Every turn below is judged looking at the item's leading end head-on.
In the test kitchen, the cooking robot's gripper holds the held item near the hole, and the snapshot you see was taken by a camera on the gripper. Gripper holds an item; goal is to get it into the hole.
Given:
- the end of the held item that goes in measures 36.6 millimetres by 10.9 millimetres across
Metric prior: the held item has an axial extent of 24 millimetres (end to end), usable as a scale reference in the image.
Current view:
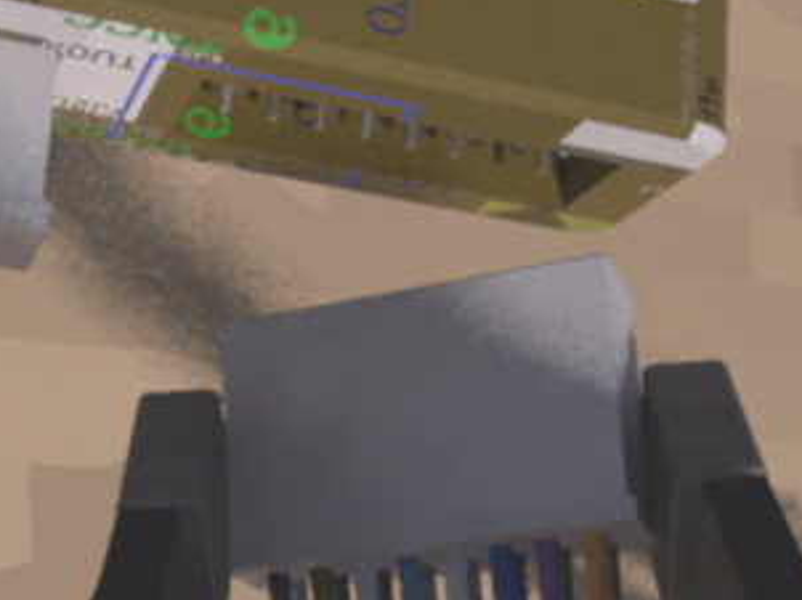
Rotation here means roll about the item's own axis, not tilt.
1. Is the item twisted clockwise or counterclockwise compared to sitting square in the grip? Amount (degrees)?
18° clockwise

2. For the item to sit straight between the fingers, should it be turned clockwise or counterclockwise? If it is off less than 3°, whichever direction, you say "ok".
counterclockwise
